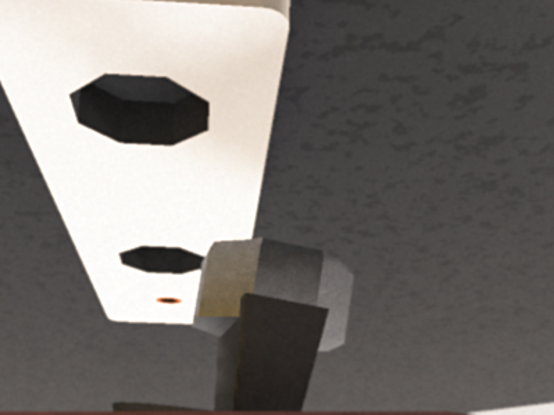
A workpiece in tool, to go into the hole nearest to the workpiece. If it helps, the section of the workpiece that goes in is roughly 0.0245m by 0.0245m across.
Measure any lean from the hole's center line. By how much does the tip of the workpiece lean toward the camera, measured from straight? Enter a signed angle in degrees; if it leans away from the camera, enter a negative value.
4°

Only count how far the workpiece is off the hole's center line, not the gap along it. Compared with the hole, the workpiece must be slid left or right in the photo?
Left

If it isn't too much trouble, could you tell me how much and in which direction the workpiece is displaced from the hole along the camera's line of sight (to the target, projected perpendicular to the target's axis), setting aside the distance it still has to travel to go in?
8.8 mm toward the camera

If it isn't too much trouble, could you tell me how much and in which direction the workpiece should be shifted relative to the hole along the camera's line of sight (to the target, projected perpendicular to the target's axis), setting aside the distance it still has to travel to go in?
8.8 mm away from the camera

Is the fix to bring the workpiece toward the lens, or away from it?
Away from the lens, 8.8 mm.

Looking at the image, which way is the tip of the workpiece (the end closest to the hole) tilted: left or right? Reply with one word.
right

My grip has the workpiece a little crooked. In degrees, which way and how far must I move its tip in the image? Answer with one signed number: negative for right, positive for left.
7°
